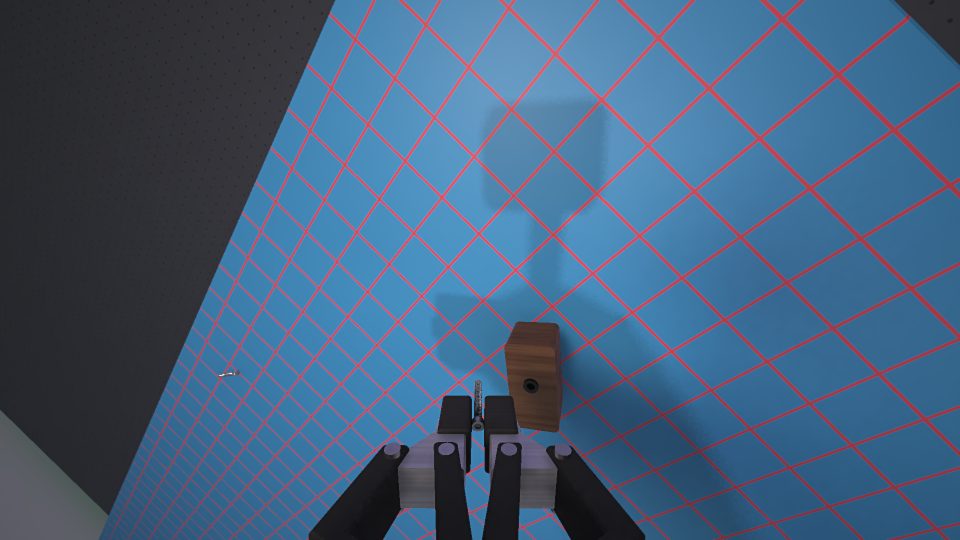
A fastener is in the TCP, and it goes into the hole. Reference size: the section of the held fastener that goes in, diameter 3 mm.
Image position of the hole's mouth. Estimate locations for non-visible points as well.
x=530, y=387
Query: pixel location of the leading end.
x=478, y=382
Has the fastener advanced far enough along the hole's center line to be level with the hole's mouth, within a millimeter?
No
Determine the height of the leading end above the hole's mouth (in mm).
34 mm
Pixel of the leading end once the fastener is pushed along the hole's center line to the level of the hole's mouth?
x=499, y=341
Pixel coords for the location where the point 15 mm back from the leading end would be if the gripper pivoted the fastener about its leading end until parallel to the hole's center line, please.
x=465, y=406
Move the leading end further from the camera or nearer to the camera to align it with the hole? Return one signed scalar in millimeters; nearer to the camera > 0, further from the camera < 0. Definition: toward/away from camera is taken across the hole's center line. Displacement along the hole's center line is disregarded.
-19
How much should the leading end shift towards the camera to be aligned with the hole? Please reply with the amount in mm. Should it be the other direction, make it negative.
-19
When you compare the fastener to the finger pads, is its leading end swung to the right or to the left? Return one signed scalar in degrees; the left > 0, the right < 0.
0
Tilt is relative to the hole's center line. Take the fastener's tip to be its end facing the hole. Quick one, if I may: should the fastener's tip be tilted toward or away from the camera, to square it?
Toward
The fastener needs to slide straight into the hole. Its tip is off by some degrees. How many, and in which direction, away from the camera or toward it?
10 degrees, away from the camera.
